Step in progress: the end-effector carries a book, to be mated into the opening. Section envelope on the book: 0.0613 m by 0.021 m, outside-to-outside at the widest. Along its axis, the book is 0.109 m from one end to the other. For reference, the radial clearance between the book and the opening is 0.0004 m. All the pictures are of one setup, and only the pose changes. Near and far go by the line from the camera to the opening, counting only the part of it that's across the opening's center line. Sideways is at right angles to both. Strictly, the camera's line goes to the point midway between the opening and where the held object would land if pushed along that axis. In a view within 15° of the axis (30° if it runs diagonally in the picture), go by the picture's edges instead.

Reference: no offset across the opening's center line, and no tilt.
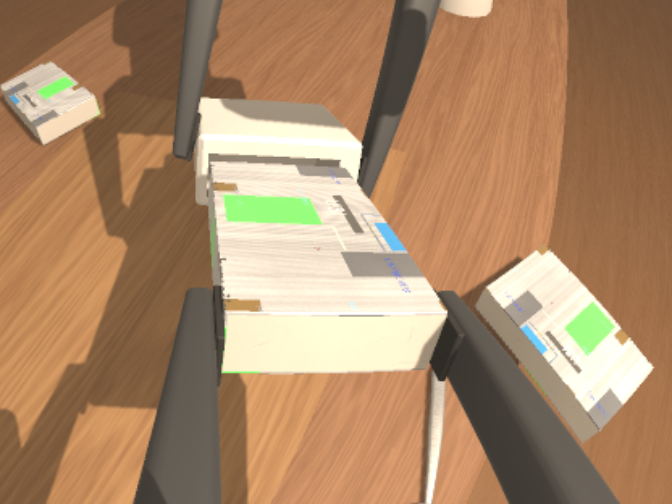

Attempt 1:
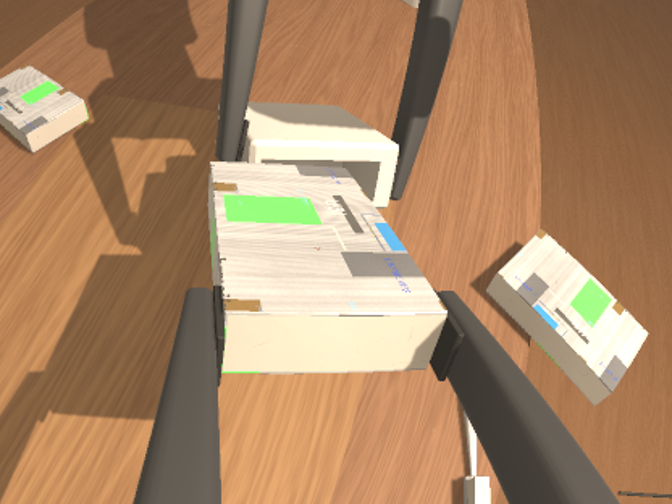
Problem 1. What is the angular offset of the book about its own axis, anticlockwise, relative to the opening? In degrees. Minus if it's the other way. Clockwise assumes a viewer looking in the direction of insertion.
0
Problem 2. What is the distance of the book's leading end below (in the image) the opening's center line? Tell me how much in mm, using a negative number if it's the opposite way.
-1.5
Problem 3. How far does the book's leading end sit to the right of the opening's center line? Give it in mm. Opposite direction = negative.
-24.5
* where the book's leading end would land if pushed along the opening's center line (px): [272, 179]

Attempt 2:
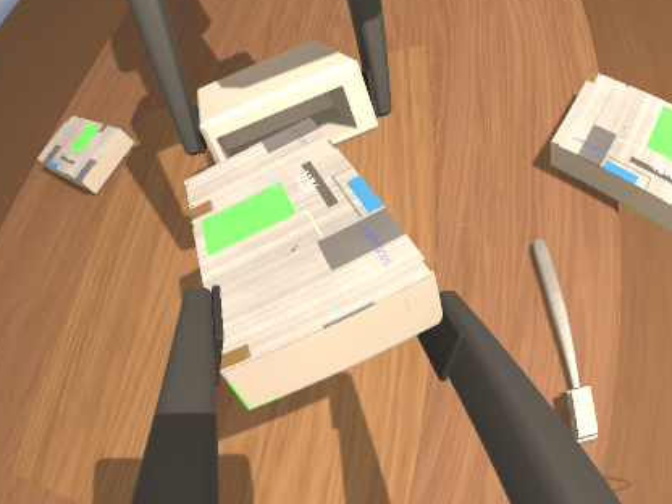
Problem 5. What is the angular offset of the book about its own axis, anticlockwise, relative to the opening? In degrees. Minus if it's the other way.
3
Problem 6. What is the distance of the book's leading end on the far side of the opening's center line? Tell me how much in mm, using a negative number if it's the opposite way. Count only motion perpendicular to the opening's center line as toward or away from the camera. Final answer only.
4.9
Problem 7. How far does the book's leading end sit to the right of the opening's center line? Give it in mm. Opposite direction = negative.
-19.6
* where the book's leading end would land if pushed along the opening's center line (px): [253, 160]

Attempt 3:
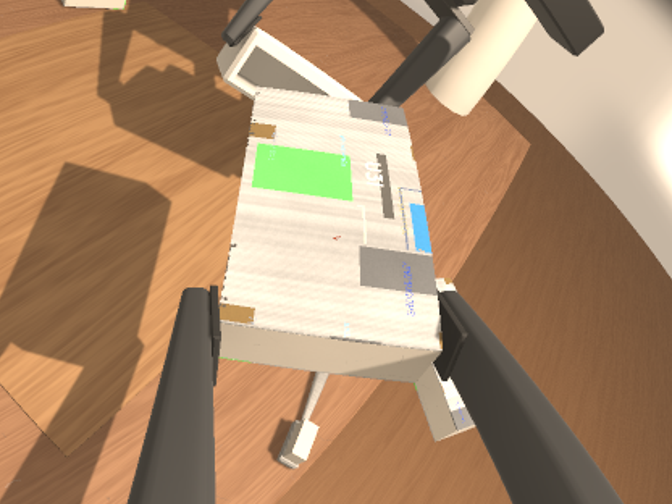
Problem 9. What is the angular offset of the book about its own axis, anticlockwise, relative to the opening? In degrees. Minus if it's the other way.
30
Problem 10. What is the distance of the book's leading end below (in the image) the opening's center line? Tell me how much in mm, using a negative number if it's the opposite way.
-5.1
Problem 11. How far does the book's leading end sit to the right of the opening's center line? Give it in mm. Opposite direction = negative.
0.7
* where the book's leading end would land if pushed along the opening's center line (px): [293, 83]

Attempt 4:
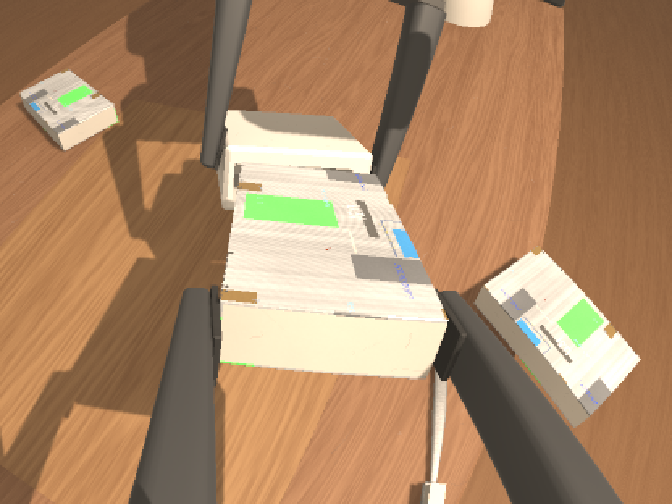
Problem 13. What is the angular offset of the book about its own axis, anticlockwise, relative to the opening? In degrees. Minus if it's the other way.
0
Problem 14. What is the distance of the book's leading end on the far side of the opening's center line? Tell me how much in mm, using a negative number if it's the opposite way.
-9.4
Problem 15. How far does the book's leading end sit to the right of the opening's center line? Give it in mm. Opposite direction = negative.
5.2
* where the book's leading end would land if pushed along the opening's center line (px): [294, 166]

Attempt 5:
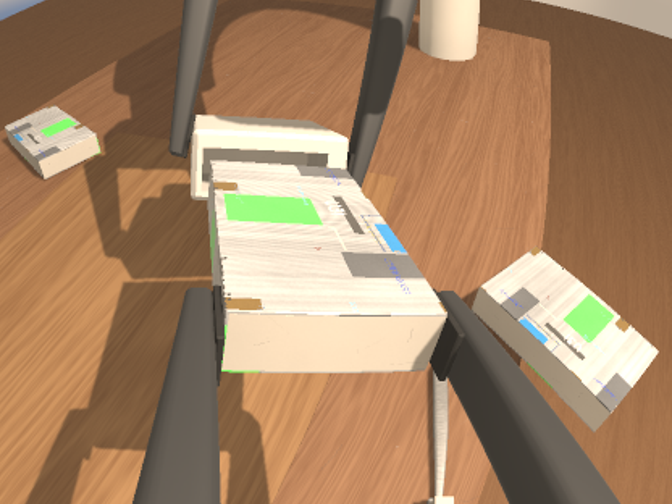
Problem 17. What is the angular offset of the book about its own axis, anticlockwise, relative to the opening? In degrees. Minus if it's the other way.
-1
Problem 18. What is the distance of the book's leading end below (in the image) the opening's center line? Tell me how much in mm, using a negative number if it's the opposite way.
1.8
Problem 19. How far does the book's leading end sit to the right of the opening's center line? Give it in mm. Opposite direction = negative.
2.2
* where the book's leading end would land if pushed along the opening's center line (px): [269, 175]

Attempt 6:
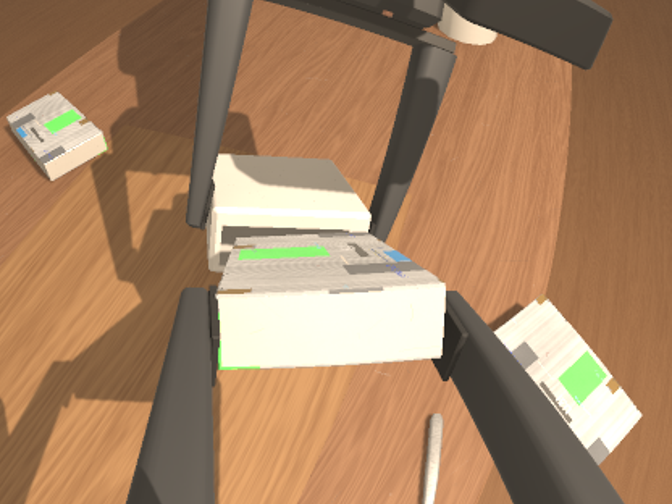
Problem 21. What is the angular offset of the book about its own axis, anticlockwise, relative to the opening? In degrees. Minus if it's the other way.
7
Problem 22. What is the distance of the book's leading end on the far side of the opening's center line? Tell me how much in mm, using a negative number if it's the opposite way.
3.0
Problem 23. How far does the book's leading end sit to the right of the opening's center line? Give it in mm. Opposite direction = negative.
6.6
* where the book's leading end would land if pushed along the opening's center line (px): [299, 248]

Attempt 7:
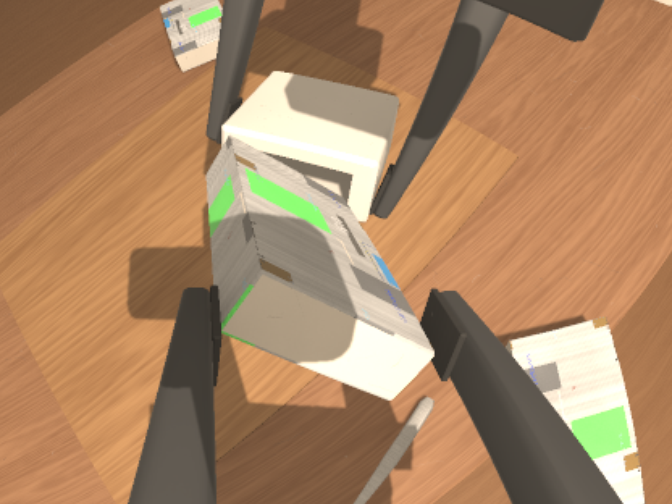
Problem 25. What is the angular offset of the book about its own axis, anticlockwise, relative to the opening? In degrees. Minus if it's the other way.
-27
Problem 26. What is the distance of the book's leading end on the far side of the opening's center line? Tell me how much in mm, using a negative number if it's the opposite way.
-4.9
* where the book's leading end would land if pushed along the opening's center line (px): [288, 167]
